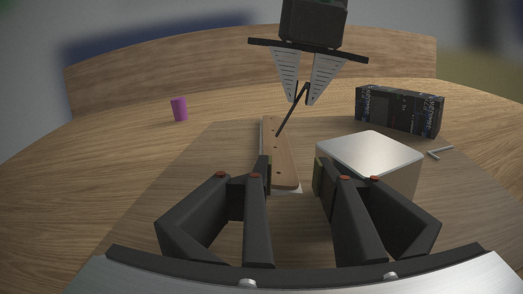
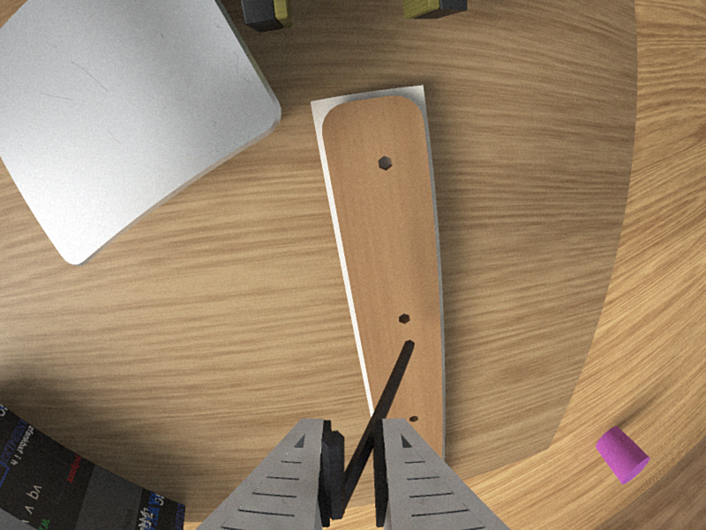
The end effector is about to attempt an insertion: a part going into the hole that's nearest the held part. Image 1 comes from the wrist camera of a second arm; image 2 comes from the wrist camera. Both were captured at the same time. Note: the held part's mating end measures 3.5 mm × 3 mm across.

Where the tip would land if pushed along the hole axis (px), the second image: [405, 324]
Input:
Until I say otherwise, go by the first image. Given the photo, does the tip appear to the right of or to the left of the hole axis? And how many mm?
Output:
Left, 1 mm
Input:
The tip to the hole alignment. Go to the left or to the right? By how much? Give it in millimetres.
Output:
Right, 1 mm
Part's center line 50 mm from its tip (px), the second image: [354, 470]
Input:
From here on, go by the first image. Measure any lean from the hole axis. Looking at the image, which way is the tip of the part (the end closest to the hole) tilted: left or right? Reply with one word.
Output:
left
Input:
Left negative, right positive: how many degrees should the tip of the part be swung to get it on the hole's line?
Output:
20°
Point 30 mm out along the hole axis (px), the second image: [417, 381]
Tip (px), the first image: [276, 136]
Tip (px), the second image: [409, 344]
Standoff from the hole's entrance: 11 mm
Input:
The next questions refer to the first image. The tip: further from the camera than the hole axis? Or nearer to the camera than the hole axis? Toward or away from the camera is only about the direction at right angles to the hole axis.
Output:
Further
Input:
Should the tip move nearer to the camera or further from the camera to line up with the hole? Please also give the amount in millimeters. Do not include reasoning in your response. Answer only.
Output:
Nearer, 2 mm
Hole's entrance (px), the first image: [275, 147]
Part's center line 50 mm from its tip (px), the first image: [301, 92]
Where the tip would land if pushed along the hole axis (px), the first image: [274, 146]
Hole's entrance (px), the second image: [404, 318]
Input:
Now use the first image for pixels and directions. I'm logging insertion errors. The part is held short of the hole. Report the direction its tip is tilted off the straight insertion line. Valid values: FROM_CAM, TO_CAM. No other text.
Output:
FROM_CAM
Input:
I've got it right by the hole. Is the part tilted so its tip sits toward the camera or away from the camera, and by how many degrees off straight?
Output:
Tip away from the camera, 5°
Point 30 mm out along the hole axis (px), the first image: [279, 118]
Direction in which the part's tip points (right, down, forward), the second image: [0.34, -0.34, 0.87]
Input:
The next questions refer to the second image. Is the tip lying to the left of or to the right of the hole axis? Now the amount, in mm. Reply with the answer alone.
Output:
0 mm
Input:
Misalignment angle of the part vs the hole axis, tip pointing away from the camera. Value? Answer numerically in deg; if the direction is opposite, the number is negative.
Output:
9
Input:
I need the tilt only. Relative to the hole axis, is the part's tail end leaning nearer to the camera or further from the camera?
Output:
Nearer
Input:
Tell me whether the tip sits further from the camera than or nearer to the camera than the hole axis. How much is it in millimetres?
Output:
Further, 2 mm
